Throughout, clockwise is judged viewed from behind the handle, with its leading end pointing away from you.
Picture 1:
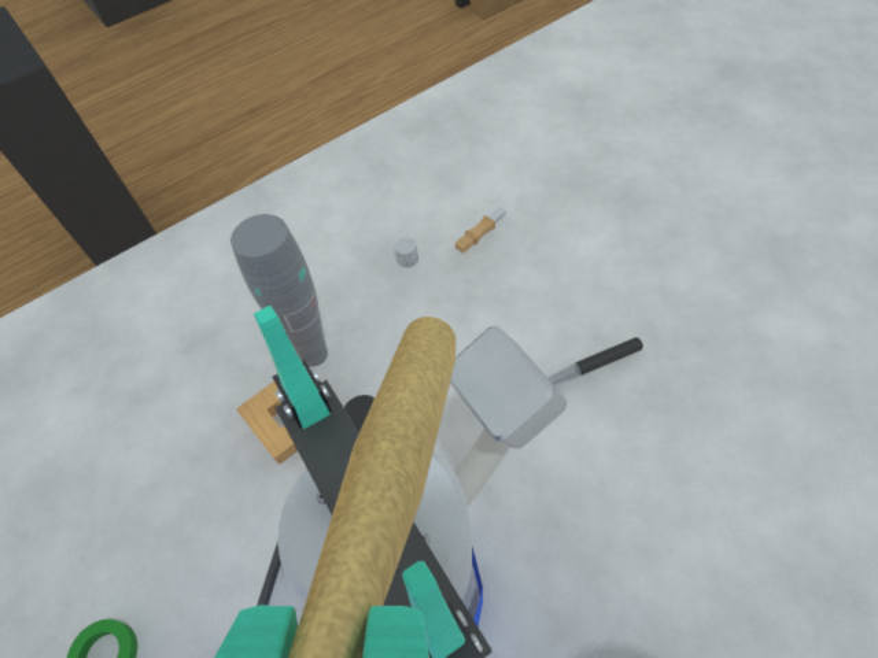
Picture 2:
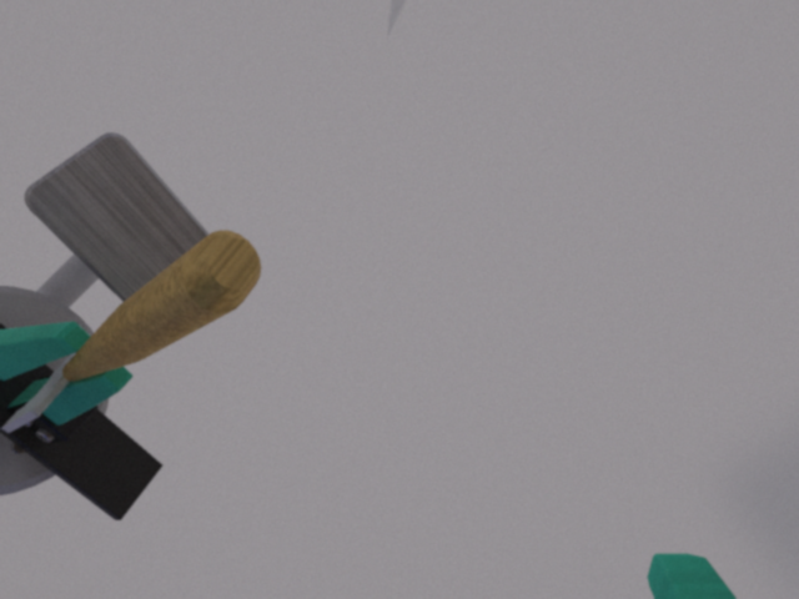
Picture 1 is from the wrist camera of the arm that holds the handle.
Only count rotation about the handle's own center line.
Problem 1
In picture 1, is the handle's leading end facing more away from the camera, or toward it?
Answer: away

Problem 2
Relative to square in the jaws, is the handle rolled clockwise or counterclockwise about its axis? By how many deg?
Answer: clockwise, 4°

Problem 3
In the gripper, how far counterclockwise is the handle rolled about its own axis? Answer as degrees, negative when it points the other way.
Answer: -4
